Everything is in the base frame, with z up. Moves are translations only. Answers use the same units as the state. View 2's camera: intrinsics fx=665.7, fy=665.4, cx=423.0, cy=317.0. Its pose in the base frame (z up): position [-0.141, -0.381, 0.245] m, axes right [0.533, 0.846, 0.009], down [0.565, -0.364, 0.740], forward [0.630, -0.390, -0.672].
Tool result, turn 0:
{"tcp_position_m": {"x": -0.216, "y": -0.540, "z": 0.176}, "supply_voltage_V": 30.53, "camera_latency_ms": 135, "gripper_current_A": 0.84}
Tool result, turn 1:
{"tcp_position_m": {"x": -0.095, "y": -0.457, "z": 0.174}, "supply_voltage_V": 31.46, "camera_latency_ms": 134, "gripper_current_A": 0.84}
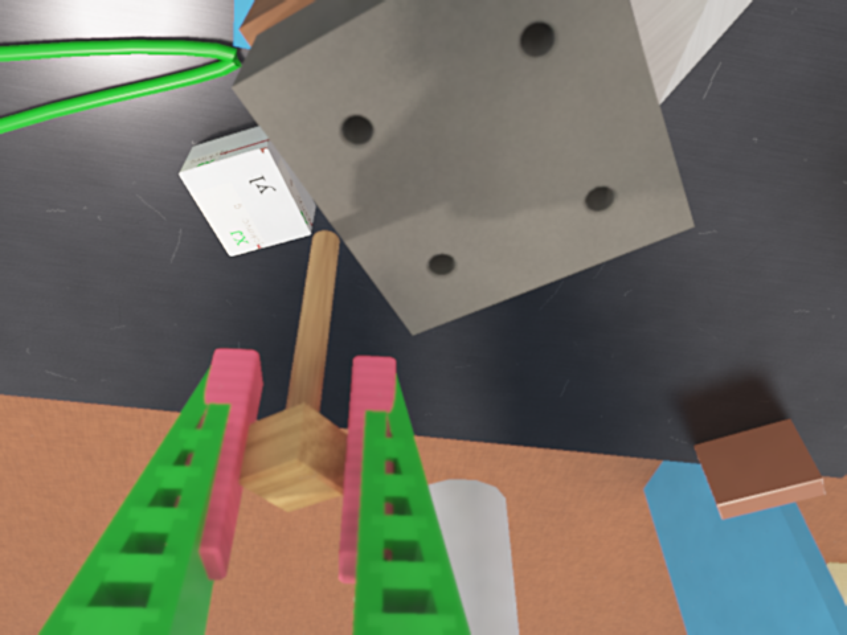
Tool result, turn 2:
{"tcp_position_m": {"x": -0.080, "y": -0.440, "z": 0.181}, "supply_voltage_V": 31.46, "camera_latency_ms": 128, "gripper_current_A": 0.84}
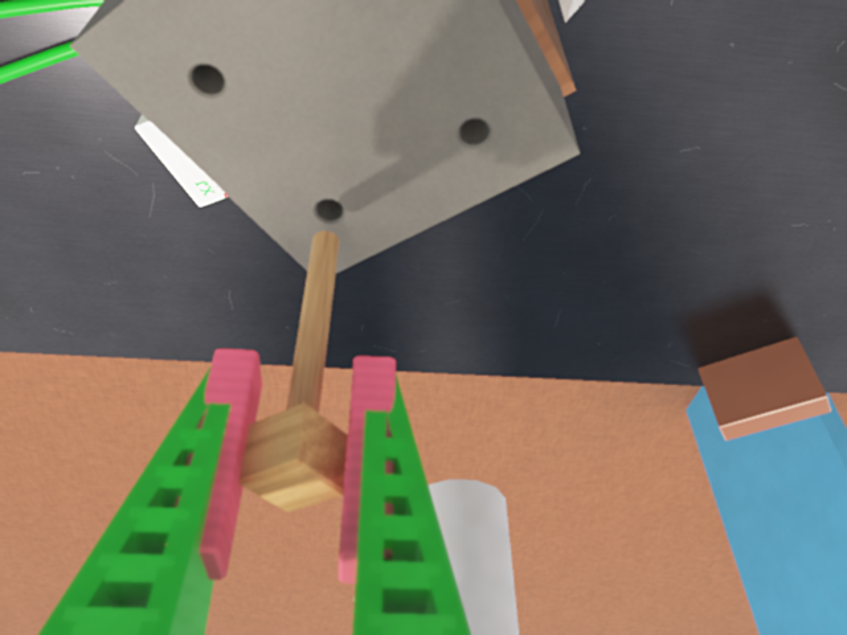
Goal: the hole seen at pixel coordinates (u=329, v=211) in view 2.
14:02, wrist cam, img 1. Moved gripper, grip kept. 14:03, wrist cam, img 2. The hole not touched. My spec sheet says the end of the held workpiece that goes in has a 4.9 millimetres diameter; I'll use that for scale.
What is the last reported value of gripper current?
0.84 A
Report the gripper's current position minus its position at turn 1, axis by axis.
{"x": 0.015, "y": 0.017, "z": 0.007}
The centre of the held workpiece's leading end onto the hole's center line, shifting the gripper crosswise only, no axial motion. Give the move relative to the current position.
{"x": -0.001, "y": 0.001, "z": 0.000}
